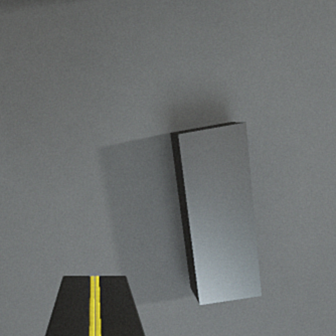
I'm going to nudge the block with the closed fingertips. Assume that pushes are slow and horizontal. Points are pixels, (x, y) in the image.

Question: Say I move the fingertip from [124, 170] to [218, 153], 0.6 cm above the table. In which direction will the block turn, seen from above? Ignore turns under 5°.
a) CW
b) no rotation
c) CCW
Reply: a
